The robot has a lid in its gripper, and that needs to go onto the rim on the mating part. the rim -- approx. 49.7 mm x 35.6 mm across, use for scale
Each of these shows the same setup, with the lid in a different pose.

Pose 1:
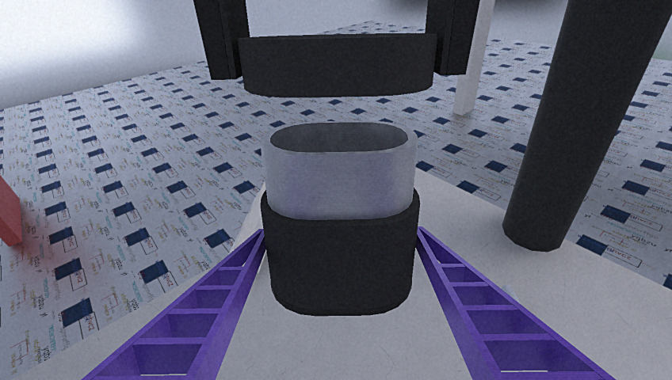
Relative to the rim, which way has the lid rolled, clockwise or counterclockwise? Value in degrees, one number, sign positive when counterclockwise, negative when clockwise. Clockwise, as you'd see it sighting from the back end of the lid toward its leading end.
0.0
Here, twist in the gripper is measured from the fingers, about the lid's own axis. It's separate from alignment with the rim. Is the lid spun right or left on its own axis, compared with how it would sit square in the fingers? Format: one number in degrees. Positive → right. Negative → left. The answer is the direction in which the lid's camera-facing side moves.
0.0
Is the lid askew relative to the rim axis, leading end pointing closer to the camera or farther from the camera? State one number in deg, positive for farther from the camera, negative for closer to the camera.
0.0
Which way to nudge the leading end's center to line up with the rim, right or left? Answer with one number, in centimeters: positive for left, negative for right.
0.0
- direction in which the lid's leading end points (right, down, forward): [0.02, 0.89, 0.45]

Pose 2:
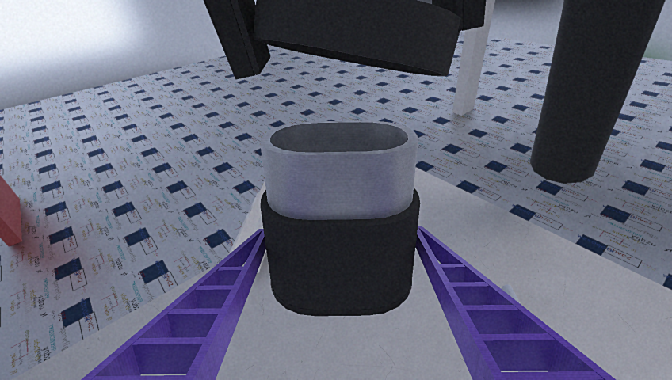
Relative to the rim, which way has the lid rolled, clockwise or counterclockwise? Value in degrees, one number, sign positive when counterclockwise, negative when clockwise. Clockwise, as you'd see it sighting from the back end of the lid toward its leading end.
1.4
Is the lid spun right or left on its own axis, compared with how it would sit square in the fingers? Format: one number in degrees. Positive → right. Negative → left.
2.7
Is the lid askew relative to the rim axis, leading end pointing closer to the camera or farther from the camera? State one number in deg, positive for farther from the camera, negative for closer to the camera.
-7.9
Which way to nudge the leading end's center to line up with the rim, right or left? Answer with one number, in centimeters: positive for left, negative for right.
0.4
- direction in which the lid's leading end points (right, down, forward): [-0.17, 0.93, 0.32]

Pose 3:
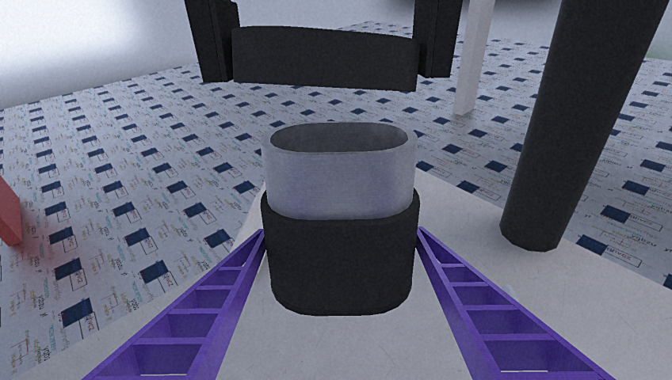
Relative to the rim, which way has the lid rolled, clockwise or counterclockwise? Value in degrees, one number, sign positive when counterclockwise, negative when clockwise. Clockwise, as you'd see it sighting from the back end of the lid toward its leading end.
8.9
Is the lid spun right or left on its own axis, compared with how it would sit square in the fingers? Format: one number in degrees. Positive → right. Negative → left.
9.2
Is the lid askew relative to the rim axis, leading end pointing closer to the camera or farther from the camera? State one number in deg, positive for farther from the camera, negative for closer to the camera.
-9.1
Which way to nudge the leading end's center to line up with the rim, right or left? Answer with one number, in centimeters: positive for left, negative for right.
-0.4
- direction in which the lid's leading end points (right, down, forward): [-0.05, 0.95, 0.30]

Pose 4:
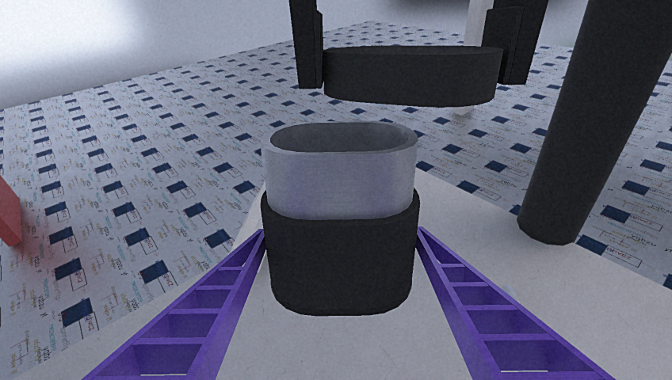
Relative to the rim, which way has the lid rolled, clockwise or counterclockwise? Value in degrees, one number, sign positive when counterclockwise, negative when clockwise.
-24.8
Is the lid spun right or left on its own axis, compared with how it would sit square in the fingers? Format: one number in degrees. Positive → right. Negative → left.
-24.8
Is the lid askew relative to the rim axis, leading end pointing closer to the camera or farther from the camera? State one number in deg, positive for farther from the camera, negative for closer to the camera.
0.0
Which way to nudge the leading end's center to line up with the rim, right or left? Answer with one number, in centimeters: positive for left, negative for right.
2.1
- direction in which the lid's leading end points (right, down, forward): [0.02, 0.89, 0.45]
